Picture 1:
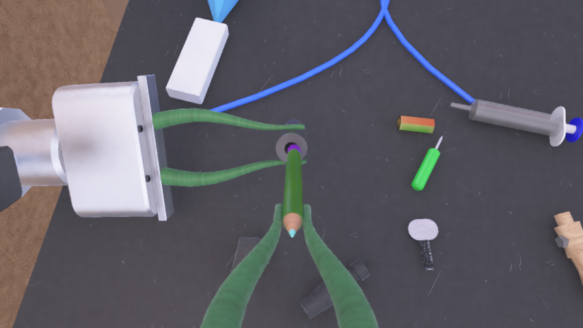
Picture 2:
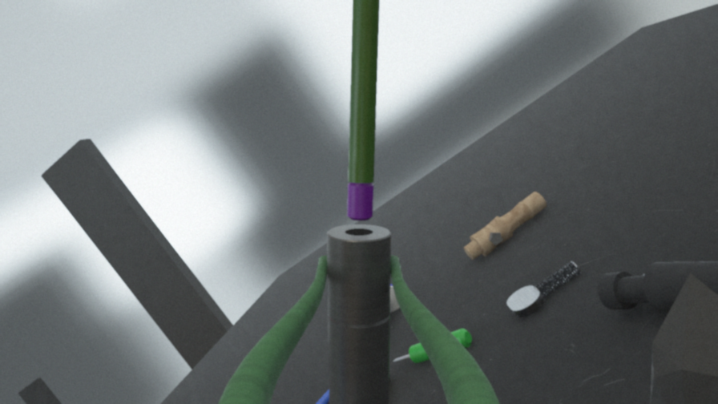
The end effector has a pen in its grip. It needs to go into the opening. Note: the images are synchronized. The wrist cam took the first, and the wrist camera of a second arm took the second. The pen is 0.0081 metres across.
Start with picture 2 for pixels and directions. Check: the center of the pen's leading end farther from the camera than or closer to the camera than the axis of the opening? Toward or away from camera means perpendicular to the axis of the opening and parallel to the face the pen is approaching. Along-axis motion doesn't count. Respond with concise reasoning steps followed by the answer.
Picture 2: leading end at [359, 218], opening at [358, 231]
Picture 1: leading end at [294, 150], opening at [291, 148]
Let g be the gap along the axis, d the offset away from picture 2's camera, and s the offset to the right in picture 2
s ≈ 0.3 mm
In picture 2 it looks 4.2 mm out along the axis: 0.97 g + 0.26 d = 4.2
In picture 1 it looks 1.9 mm across the axis (right is positive): 0.98 d + 0.22 s = 1.9
Solving: g = 3.8 mm, d = 1.9 mm
So: Farther

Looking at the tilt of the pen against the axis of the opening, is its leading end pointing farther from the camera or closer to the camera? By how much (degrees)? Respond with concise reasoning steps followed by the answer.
If it were straight, the pen would be seen about 77° from end-on
It's seen about 78° from end-on
Its rear end leans 78 - 77 = 1° farther from the camera, so its leading end points closer to the camera
So: 1 degree closer

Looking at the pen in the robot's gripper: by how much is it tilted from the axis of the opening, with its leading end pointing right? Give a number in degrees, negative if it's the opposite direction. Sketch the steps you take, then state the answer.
Leading end at [359, 218]
50 mm back along its center line: [364, 56]
If it were straight, that would be at [359, 56]
The difference has a component of 4.7 px right
At about 3.33 px/mm, that's 4.7 / 3.33 = 1.4 mm
Its rear end leans asin(1.4 / 50) = 2° that way, so its leading end points left
So: -2

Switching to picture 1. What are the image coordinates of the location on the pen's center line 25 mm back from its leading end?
[293, 161]

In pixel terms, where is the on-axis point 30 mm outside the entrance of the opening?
[289, 160]

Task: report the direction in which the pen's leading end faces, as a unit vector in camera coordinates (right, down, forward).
[0.01, -0.28, 0.96]

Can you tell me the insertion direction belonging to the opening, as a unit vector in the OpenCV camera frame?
[0.04, -0.26, 0.97]

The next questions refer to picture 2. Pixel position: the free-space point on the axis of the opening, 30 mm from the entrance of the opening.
[358, 136]

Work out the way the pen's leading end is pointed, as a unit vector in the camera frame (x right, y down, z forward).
[-0.03, 0.98, 0.18]

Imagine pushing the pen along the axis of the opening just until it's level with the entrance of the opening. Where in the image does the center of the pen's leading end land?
[359, 230]

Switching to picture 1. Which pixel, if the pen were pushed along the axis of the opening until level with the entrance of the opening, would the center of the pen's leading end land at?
[294, 149]
